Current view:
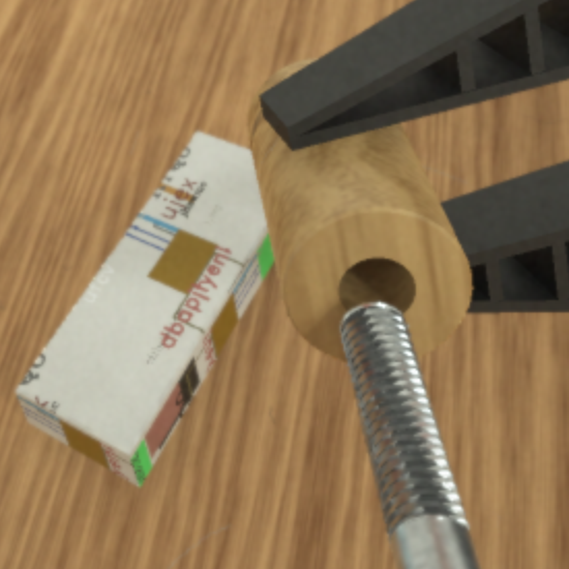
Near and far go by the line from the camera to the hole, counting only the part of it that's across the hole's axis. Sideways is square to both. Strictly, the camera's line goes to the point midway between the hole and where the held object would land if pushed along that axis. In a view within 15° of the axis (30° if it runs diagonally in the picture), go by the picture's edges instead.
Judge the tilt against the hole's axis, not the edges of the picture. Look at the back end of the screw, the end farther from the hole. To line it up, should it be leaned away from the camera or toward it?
Toward it

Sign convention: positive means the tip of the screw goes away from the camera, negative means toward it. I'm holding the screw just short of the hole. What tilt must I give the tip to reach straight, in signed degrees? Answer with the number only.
8

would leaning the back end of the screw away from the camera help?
no

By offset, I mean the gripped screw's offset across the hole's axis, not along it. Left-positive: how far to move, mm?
-2 mm

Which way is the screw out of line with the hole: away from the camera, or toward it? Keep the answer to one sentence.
It is out of line away from the camera.
